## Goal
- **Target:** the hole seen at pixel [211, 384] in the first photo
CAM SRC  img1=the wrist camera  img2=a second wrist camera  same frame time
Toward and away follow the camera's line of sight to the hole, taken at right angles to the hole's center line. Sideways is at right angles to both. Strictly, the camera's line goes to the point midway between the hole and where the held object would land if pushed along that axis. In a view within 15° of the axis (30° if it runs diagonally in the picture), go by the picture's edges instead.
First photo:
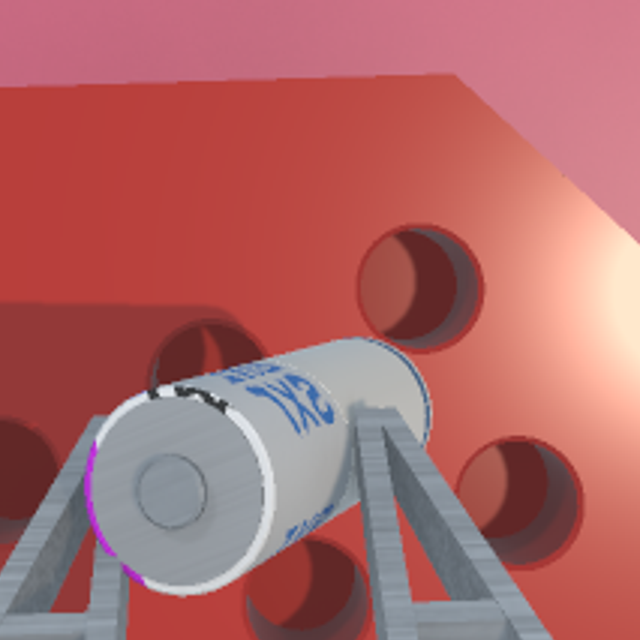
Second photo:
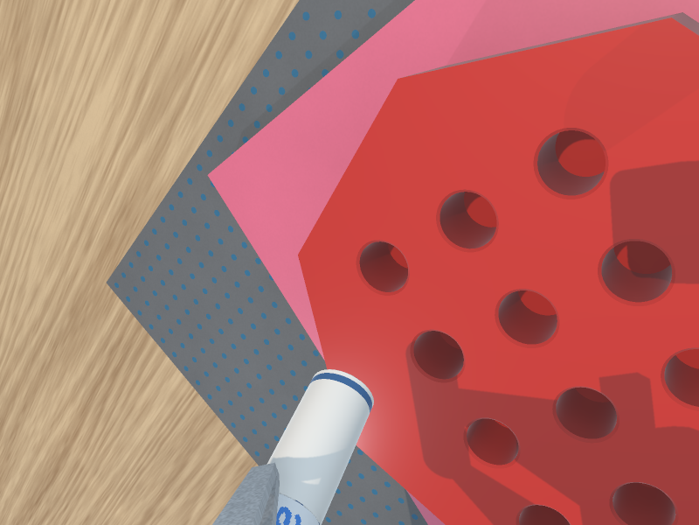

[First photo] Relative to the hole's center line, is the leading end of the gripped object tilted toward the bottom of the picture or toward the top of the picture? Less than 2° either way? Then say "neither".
neither
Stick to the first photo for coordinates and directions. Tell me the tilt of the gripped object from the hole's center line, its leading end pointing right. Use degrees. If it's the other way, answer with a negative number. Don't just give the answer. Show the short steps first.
Leading end at x=361, y=410
50 mm back along its center line: x=175, y=490
If it were straight, that would be at x=427, y=484
The difference has a component of 249.1 px left
At about 14.53 px/mm, that's 249.1 / 14.53 = 17.1 mm
Its rear end leans asin(17.1 / 50) = 20° that way, so its leading end points right
Final answer: 20
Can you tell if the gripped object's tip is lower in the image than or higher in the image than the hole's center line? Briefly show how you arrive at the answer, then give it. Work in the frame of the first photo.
Leading end at x=361, y=410, hole at x=211, y=384
Gap along the axis ≈ 45.6 mm
Pushed straight in, it lands at x=328, y=374
Its miss has a component of 10.4 px toward the top of the picture
Scale that way ≈ 8.14 px/mm
Offset = 10.4 / 8.14 = 1.3 mm
Final answer: Higher
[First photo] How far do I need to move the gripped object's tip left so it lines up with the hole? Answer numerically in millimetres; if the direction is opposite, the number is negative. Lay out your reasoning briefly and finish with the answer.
Leading end at x=361, y=410, hole at x=211, y=384
Gap along the axis ≈ 45.6 mm
Pushed straight in, it lands at x=328, y=374
Its miss has a component of 117.6 px right
Scale that way ≈ 7.97 px/mm
Offset = 117.6 / 7.97 = 14.8 mm
Final answer: 14.8
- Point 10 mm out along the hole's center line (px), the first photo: x=211, y=391
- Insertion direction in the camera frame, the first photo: [-0.01, 0.14, 0.99]
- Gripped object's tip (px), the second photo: x=343, y=390
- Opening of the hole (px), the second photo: x=437, y=356
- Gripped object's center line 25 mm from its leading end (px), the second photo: x=294, y=491
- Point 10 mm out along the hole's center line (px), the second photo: x=423, y=373
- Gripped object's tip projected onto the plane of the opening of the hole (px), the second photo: x=424, y=307
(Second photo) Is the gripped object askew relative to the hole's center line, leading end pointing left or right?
Left
